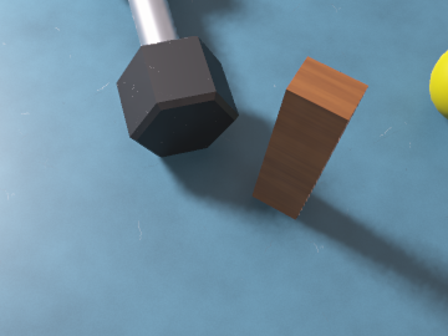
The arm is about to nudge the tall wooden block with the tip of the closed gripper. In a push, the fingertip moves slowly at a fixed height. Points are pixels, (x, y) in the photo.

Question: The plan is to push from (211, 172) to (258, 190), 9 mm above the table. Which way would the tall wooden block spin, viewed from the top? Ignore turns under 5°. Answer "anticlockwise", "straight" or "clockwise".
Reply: anticlockwise
